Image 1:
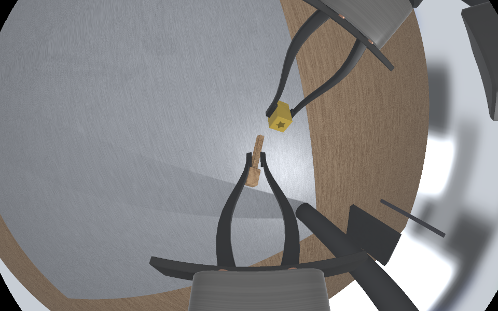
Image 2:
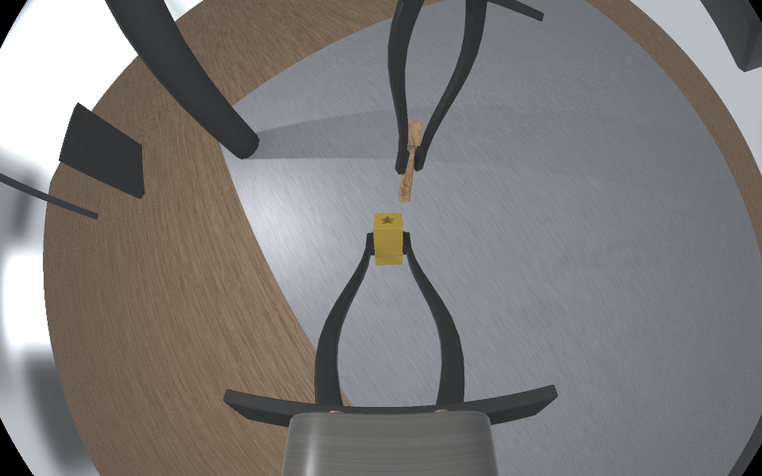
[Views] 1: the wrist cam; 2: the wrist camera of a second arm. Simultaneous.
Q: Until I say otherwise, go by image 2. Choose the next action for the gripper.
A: Tilt the grasped component's tail end 6.6 degrees to the left and 15.8 degrees toward the viewer, pivoting on its tip. Move the grasped component 11.2 mm to the left and 23.5 mm toward the viewer. Then slide it straight in.
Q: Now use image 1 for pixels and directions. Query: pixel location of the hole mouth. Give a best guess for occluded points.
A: (280, 124)
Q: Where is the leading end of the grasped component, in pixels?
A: (261, 136)
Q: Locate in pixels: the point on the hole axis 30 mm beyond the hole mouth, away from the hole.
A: (284, 147)
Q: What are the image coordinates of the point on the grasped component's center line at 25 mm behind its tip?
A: (256, 156)
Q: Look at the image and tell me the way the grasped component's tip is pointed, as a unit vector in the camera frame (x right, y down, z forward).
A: [0.21, -0.89, 0.40]
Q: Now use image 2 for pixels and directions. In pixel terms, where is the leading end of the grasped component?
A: (404, 201)
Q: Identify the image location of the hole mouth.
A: (387, 220)
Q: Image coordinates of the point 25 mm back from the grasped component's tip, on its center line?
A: (408, 166)
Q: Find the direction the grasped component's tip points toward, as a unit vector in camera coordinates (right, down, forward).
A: [-0.10, 0.94, 0.33]
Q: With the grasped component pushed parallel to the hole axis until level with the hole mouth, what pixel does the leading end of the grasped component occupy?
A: (404, 202)
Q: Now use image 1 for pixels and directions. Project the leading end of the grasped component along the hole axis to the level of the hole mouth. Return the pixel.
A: (261, 135)
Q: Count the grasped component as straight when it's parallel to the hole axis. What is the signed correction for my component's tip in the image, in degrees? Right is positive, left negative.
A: -14.2°
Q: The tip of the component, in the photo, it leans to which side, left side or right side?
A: right
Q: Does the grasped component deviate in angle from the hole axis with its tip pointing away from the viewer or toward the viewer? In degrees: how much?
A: 9.6 degrees toward
